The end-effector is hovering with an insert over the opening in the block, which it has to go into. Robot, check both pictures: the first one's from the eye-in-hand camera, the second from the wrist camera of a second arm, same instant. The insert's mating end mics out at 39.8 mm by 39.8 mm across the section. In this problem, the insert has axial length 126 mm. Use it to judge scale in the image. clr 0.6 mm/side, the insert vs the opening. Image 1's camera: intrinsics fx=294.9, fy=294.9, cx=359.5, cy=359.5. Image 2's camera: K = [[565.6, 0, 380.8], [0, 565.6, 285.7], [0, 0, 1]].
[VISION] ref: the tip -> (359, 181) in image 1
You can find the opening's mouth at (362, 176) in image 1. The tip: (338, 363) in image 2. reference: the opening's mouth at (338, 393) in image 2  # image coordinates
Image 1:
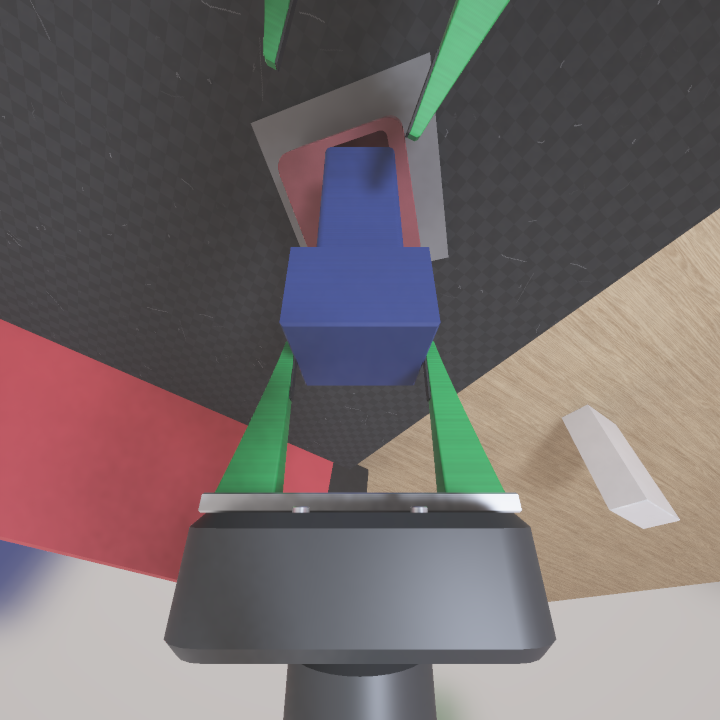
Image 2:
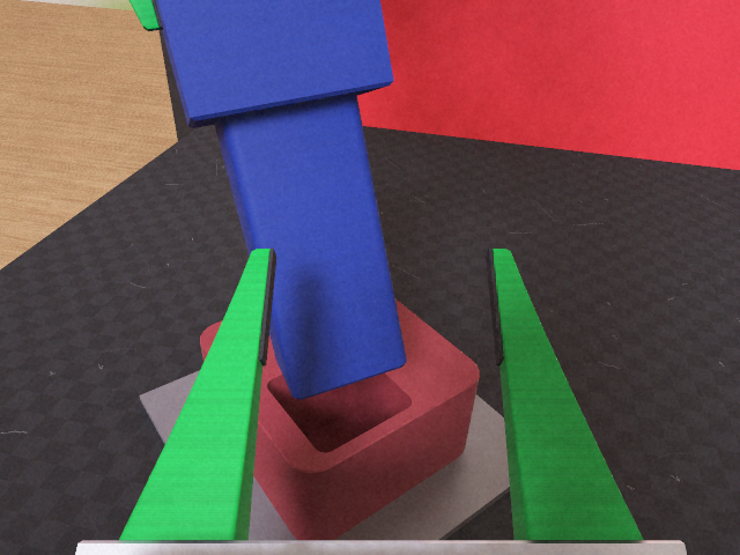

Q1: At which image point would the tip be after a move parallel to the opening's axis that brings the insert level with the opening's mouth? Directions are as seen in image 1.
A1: (362, 176)
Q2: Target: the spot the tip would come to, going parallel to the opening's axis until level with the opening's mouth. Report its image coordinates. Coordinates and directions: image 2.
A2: (338, 393)
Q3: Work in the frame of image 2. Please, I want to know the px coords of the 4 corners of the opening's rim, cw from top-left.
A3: (263, 383), (352, 342), (416, 403), (321, 456)
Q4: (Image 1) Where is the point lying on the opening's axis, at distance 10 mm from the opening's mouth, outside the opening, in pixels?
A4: (360, 179)
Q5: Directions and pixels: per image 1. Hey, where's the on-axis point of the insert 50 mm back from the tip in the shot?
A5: (359, 236)
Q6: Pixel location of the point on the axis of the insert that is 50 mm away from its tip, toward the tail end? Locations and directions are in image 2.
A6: (307, 227)
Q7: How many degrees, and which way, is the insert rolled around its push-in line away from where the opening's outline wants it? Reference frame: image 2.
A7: 17° clockwise.
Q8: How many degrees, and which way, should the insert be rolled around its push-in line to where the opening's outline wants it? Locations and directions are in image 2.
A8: 17° counterclockwise.
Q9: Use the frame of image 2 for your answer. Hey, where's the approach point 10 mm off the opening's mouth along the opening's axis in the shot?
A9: (338, 373)
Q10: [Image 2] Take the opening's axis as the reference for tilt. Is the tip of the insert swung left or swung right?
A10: It's swung right.
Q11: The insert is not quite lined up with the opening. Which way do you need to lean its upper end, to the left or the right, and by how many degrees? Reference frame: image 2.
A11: To the right, 12°
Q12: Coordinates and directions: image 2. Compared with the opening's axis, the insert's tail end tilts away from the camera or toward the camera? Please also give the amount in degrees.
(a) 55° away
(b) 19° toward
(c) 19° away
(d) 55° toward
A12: c
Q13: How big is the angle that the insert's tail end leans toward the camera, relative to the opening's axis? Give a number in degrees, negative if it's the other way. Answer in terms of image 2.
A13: -19
